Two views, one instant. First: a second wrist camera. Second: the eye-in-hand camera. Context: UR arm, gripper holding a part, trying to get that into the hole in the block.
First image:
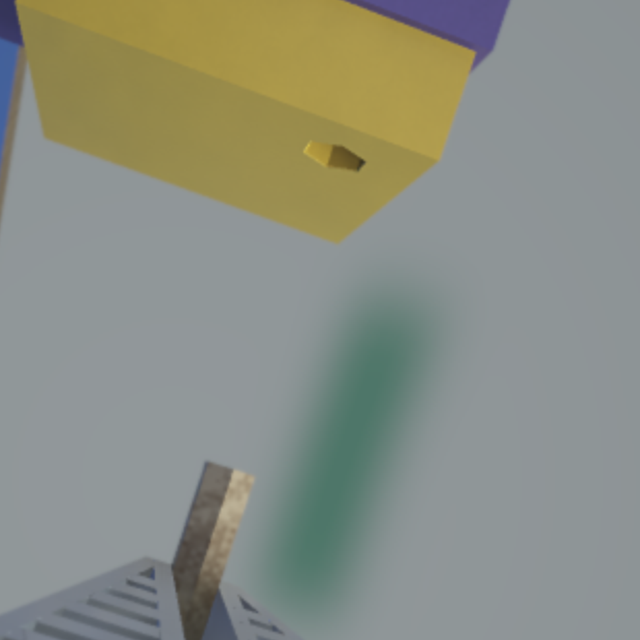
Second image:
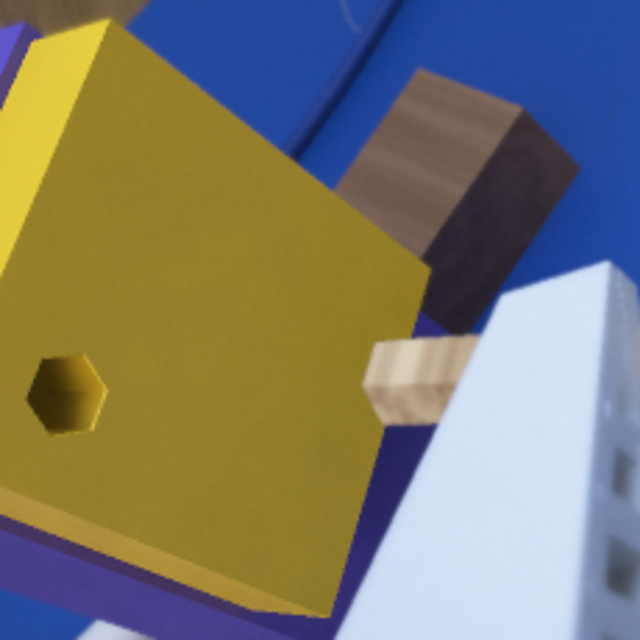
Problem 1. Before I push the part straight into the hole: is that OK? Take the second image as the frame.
Yes. It's lined up and straight, so push it straight in.

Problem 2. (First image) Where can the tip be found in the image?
(230, 468)

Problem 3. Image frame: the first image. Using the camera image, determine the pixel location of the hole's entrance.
(334, 157)

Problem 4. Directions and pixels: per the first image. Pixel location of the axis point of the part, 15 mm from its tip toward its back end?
(195, 573)

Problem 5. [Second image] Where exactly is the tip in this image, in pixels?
(395, 381)

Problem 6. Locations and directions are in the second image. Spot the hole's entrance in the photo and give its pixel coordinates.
(67, 394)

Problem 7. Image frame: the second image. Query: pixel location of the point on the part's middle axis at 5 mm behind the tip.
(441, 379)

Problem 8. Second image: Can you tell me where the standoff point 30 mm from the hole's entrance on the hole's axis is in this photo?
(275, 387)

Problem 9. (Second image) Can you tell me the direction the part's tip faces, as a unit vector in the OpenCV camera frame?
[-0.83, 0.02, 0.55]

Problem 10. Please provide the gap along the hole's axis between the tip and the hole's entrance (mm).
44.0

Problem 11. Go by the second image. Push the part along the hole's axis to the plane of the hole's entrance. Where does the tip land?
(68, 393)

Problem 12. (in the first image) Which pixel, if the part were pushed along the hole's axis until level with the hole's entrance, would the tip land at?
(334, 157)
